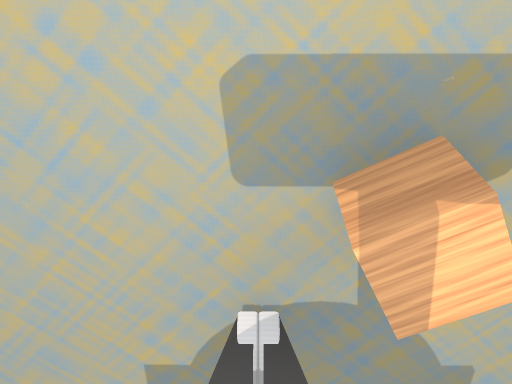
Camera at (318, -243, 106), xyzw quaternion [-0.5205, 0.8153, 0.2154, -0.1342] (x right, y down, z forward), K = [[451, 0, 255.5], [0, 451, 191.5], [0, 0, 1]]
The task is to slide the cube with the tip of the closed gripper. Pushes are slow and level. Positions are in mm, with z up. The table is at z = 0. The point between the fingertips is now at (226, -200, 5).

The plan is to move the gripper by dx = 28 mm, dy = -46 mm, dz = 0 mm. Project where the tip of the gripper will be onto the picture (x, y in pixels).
(375, 194)

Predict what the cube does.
It slides, and turns clockwise by about 25° (seen from above).
